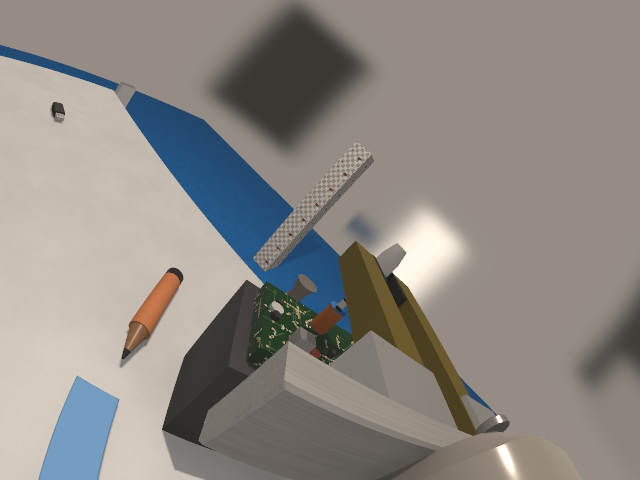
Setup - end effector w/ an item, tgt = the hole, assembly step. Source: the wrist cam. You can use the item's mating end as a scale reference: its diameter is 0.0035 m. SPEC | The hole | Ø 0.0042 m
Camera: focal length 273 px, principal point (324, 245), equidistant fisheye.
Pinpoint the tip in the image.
(339, 306)

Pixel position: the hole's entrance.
(338, 308)

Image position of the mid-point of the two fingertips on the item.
(374, 271)

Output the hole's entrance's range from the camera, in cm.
13.2 cm

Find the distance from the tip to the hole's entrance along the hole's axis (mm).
1.2 mm

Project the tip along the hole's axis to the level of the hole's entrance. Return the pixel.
(338, 308)
